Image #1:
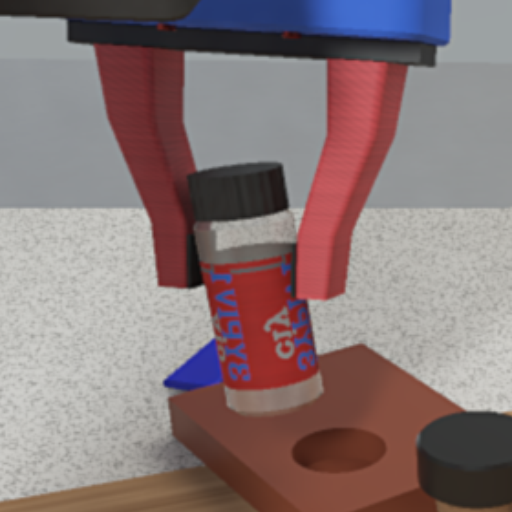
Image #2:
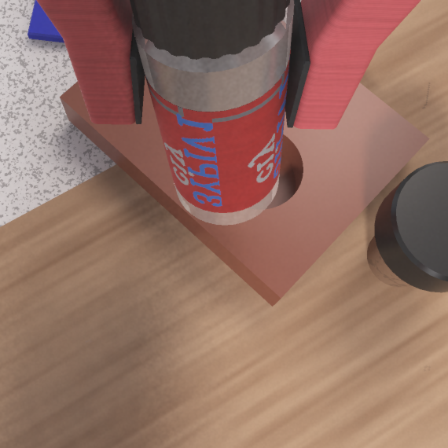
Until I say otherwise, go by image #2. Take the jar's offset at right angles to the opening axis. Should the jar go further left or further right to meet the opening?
right
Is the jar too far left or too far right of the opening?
left
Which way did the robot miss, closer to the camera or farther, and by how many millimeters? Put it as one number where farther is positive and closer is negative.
-19 mm
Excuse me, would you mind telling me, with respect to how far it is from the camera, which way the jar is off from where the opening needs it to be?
Too near the camera
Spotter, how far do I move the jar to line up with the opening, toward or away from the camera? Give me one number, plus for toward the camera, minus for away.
-19 mm
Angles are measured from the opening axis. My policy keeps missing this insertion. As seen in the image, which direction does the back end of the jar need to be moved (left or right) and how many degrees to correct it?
Right, 10 degrees
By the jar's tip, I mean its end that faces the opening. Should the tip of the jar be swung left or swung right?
It should be swung left.
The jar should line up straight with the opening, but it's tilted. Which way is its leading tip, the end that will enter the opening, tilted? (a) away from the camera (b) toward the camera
b
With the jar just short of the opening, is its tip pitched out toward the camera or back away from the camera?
Out toward the camera
